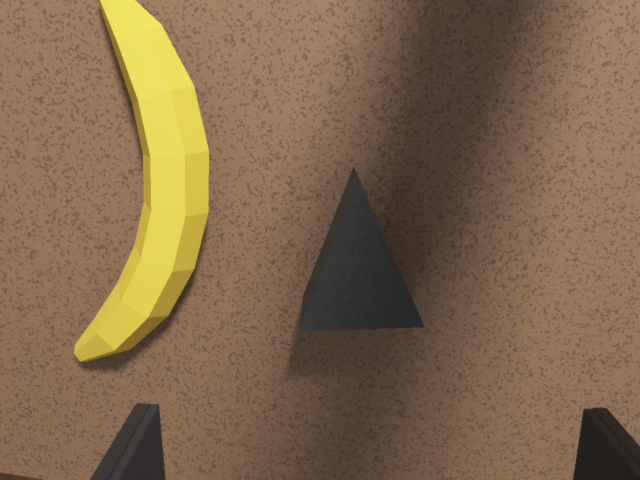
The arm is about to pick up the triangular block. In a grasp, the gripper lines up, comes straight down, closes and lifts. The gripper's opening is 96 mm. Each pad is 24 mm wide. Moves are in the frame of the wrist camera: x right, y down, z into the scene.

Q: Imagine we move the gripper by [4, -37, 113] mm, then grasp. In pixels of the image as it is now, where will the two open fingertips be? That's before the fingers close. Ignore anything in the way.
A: [245, 267] and [464, 268]

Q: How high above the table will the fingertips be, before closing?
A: 24 mm

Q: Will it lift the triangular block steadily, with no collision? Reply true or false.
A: true
